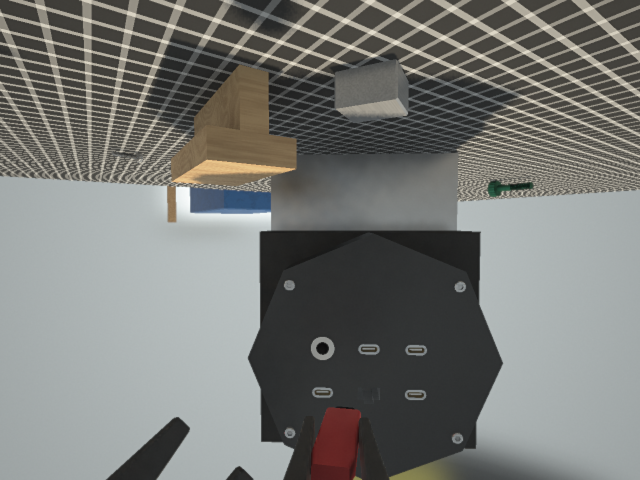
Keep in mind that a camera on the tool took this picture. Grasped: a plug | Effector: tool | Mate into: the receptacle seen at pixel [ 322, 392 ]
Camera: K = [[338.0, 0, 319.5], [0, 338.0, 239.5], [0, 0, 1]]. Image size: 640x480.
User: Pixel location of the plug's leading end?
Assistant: (345, 409)
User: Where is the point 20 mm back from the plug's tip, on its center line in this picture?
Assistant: (339, 433)
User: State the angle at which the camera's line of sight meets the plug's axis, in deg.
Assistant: 22.6 deg
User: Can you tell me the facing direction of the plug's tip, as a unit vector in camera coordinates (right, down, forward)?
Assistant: [0.17, 0.08, 0.98]
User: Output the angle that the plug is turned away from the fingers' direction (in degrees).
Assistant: 9.8 deg
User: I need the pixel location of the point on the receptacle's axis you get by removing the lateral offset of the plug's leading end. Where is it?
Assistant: (318, 443)
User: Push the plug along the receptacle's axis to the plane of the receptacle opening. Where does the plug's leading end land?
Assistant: (343, 366)
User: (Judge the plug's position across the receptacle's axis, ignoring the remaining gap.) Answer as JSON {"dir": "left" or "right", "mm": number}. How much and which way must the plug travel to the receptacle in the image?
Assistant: {"dir": "left", "mm": 10.8}
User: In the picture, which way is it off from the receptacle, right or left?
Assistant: right
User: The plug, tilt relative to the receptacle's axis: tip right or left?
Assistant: right
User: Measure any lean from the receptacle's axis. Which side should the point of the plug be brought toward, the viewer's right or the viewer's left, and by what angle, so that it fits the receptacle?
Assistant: The viewer's left, 6.9°
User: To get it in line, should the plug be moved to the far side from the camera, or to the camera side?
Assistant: To the far side from the camera, 14.9 mm.
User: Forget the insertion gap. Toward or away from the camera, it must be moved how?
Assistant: Away from the camera
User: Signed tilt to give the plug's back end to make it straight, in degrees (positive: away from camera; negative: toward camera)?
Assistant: +6.9°
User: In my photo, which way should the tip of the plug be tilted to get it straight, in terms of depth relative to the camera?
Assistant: Toward the camera
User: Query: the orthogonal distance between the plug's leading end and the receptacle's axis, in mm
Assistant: 18.4 mm
